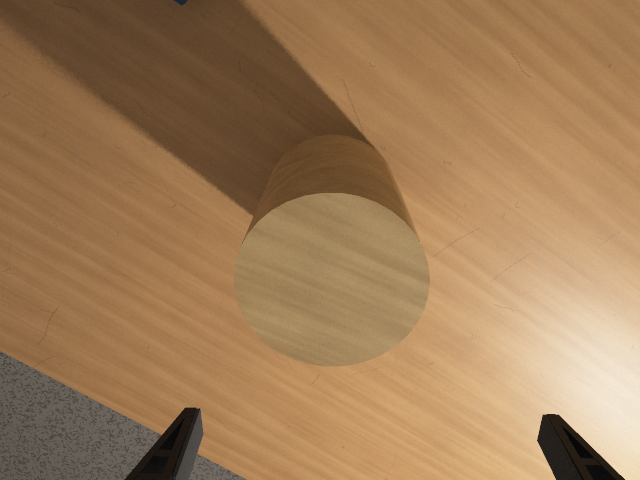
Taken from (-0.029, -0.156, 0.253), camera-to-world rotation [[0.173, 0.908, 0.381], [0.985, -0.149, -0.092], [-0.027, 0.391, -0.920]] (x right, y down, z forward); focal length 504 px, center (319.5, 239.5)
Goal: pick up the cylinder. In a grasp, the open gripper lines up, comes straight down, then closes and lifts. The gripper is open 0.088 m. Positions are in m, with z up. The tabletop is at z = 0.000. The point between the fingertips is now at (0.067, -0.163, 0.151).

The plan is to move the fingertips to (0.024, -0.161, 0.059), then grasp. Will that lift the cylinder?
No

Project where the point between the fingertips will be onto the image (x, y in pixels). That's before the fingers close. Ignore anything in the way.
(344, 171)

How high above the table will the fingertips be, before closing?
0.059 m

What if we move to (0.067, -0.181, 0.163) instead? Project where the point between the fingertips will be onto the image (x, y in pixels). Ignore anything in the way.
(298, 468)
